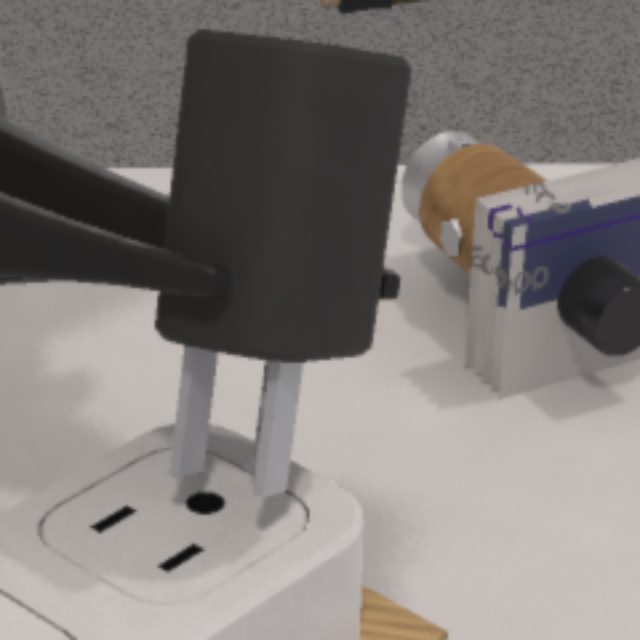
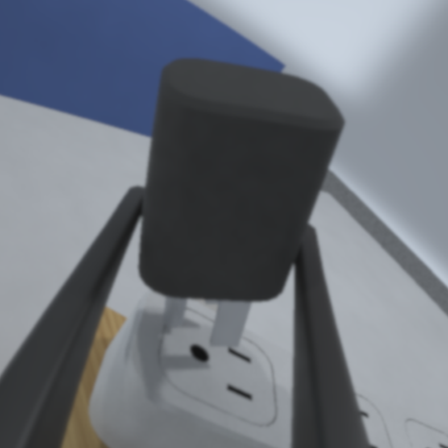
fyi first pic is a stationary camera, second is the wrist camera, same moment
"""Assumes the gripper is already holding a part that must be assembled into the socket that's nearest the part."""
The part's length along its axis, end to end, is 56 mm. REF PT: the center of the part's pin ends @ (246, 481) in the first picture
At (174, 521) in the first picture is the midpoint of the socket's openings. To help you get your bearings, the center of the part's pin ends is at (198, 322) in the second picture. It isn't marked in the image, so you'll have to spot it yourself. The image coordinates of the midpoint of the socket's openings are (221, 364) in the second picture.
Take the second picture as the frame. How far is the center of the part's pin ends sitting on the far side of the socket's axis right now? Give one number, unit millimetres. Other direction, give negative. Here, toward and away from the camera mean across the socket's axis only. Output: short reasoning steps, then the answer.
The second picture: tip at (198, 322), socket at (221, 364)
The first picture: tip at (246, 481), socket at (174, 521)
Let g be the gap along the axis, d the offset away from the second picture's camera, and s the offset to the right in the second picture
s ≈ -10.1 mm
In the second picture it looks 3.6 mm out along the axis: 0.81 g + 0.58 d + 0.03 s = 3.6
In the first picture it looks 5.0 mm out along the axis: 0.81 g - 0.54 d - 0.21 s = 5.0
Solving: g = 4.2 mm, d = 0.9 mm
=> +0.9
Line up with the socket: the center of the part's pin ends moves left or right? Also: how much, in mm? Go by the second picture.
right, 10.1 mm
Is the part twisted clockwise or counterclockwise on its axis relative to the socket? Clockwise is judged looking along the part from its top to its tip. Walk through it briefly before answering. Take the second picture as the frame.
Across its tip, its midline runs from (163, 320) to (233, 323)
Matched to the socket, that would run from (163, 315) to (233, 329)
So it's rolled about 12° counterclockwise
=> counterclockwise
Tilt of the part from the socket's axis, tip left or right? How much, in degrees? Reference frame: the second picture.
right, 17°
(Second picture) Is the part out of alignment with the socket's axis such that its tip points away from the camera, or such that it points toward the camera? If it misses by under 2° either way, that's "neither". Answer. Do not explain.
away
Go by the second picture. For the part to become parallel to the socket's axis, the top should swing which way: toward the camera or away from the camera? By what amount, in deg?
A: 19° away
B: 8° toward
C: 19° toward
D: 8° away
A
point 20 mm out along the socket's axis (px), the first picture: (169, 393)
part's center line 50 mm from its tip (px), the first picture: (296, 95)
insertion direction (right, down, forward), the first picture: [0.01, 0.78, 0.63]
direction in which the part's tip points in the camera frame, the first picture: [-0.12, 0.96, 0.26]
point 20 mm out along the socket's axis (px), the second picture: (272, 306)
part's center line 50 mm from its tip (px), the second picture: (244, 119)
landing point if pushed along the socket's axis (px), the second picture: (189, 334)
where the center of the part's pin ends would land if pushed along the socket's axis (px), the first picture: (246, 506)
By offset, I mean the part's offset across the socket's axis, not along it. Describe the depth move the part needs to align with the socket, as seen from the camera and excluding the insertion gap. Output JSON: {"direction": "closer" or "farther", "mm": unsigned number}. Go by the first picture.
{"direction": "closer", "mm": 3.1}
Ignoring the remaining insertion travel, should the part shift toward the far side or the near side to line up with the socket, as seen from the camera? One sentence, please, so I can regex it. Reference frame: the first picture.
It should shift toward the near side.
